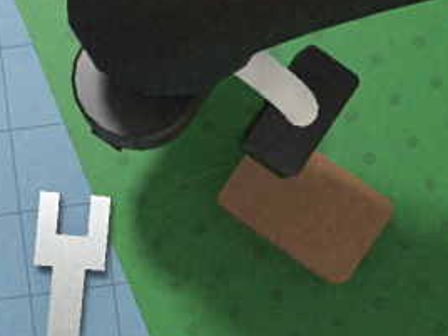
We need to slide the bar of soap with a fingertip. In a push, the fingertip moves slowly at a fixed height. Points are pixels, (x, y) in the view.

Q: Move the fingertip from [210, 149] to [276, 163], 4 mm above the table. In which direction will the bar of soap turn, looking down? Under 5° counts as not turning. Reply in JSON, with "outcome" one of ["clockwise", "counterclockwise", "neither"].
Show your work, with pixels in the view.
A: In the view, it goes mostly right.
The center of mass is at [304, 205].
The push's line passes above the center of mass.
Pushing right, above the center of mass, turns it clockwise.
Answer: {"outcome": "clockwise"}
